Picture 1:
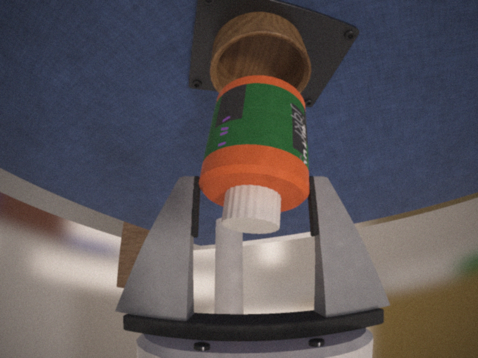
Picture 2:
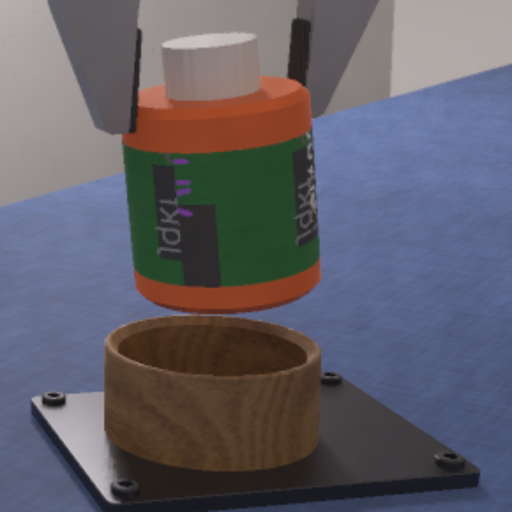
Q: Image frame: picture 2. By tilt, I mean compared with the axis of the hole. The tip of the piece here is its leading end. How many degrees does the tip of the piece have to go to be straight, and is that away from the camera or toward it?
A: 4°, toward the camera
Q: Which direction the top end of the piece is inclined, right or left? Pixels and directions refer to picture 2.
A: It is inclined to the left.
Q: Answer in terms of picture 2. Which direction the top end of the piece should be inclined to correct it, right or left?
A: It should be inclined to the right.
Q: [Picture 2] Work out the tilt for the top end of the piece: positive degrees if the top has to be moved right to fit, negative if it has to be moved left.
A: +5°
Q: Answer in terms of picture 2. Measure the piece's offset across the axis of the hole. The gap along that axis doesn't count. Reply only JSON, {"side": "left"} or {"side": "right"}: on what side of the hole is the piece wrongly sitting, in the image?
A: {"side": "right"}
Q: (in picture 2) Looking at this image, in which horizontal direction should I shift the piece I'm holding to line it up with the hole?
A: To the left.
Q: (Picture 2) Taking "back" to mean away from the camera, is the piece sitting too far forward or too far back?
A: too far forward
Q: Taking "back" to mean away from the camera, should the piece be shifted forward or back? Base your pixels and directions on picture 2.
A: back
